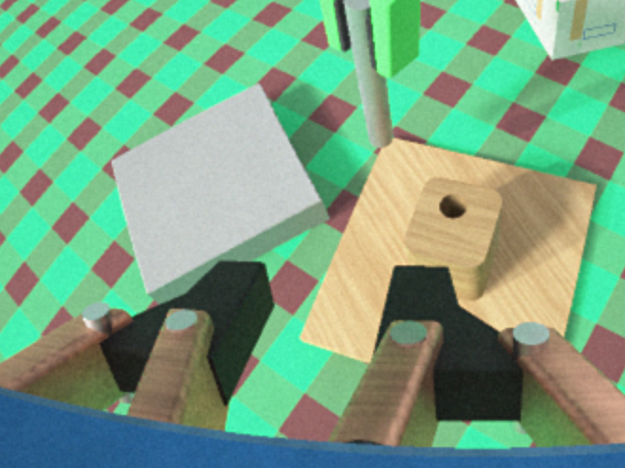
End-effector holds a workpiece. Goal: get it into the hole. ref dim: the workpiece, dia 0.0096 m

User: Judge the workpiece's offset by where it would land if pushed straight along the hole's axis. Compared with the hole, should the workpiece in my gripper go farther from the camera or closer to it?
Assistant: It should go closer to the camera.
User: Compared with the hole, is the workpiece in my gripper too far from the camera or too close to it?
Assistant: It's too far from the camera.
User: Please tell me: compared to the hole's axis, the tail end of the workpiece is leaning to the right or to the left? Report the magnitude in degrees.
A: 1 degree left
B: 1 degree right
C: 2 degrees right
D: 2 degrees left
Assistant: C
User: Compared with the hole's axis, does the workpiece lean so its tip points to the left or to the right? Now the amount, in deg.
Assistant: Left, 2 degrees
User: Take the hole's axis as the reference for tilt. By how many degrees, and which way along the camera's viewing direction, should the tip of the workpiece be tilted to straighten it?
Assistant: 7° toward the camera
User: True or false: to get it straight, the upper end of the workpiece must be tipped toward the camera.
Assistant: False
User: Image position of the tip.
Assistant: [381, 137]
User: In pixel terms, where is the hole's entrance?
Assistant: [453, 206]
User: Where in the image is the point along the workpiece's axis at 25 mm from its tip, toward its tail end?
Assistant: [375, 101]
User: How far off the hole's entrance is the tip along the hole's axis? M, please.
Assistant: 0.0018 m
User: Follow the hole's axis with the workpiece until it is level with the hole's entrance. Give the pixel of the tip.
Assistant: [381, 140]
